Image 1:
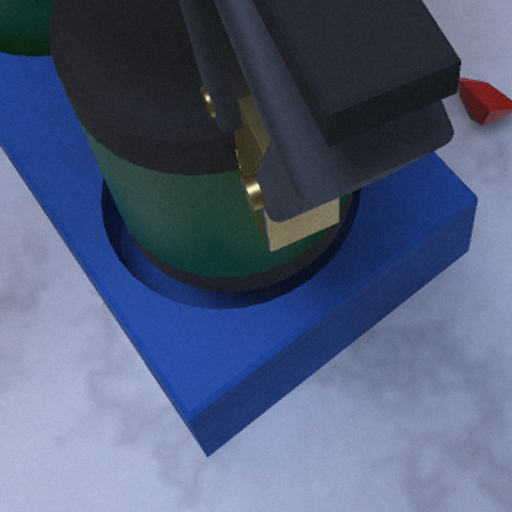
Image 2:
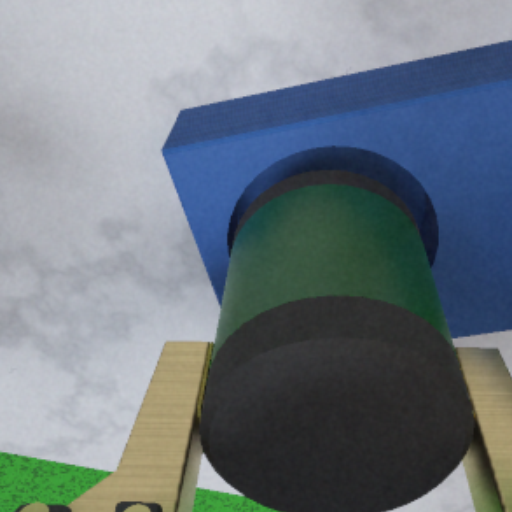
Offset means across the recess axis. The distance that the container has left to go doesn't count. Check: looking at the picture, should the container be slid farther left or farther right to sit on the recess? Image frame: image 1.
Farther left

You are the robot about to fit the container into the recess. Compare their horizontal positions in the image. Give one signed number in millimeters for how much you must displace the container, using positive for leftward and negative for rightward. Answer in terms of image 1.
+1.4 mm

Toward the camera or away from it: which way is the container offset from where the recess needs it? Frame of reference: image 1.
Toward
